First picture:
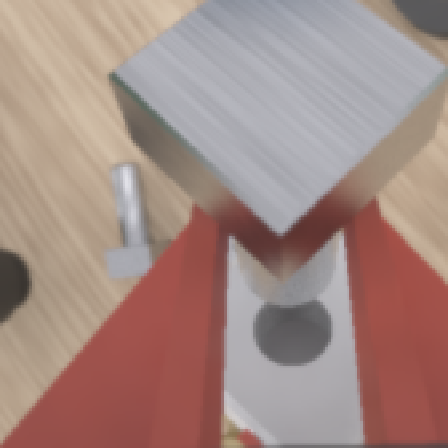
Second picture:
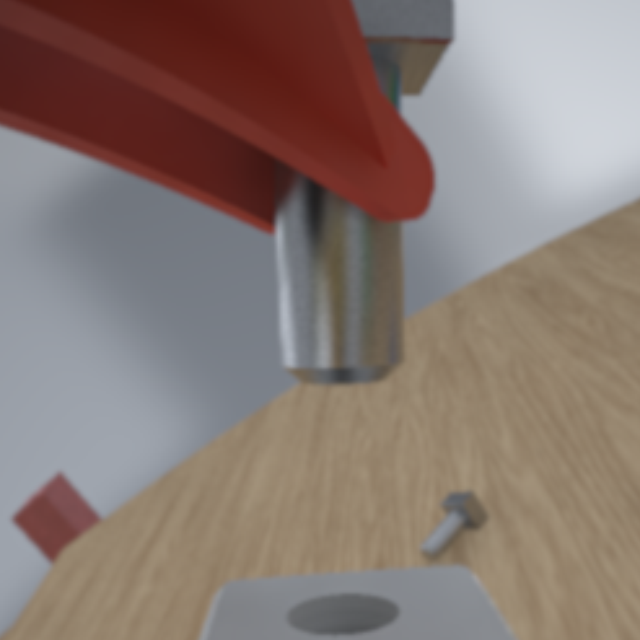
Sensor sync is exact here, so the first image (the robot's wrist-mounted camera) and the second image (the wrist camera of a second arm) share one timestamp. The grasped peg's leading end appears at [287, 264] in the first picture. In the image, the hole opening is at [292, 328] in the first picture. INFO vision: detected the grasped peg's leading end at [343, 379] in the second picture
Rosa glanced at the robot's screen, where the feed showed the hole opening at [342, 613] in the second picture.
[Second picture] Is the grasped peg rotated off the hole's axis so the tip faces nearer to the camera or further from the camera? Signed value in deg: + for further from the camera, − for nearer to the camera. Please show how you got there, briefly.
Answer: If it were straight, the grasped peg would be seen about 87° from end-on
It's seen about 84° from end-on
Its tail end leans 87 - 84 = 3° nearer to the camera, so its tip points further from the camera
Final answer: 3

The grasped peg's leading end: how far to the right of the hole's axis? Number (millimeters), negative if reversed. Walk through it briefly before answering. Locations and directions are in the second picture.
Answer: Tip at [343, 379], hole at [342, 613]
Gap along the axis ≈ 27.6 mm
Pushed straight in, it lands at [355, 611]
Its miss has a component of 12.9 px to the right
Scale that way ≈ 8.32 px/mm
Offset = 12.9 / 8.32 = 1.6 mm
Final answer: 1.6

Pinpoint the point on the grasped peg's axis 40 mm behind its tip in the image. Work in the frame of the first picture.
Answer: [281, 118]

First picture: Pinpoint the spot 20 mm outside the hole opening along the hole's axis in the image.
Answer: [284, 290]

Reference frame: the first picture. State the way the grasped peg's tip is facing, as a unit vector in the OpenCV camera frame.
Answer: [0.01, 0.53, 0.85]

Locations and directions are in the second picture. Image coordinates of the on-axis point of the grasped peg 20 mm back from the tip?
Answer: [339, 202]

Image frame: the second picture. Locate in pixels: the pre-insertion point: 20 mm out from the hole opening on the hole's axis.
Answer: [333, 447]

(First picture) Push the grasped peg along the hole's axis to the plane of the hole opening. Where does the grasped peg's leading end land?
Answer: [298, 321]
